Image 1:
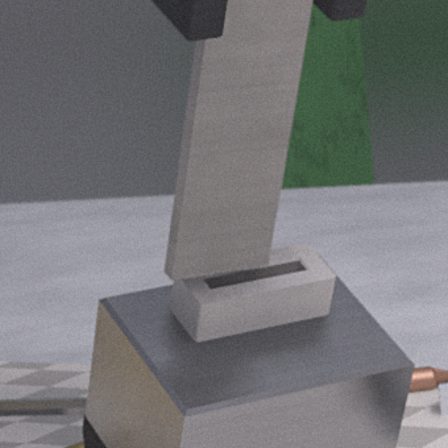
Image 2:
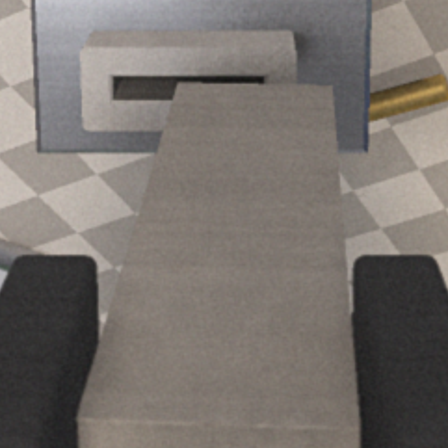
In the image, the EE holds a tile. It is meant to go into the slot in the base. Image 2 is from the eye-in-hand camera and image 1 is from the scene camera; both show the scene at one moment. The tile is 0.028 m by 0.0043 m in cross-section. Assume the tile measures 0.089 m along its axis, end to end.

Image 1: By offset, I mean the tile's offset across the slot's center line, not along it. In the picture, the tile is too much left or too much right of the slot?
Too much left
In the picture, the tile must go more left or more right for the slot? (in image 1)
More right
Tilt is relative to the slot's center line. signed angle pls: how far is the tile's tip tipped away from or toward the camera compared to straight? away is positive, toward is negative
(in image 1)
-5°
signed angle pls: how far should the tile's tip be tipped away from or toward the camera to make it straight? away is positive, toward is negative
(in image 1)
+5°
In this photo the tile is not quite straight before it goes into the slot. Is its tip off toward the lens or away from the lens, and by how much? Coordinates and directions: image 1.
Toward the lens, 5°
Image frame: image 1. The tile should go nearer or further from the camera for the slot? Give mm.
Further, 6.9 mm.
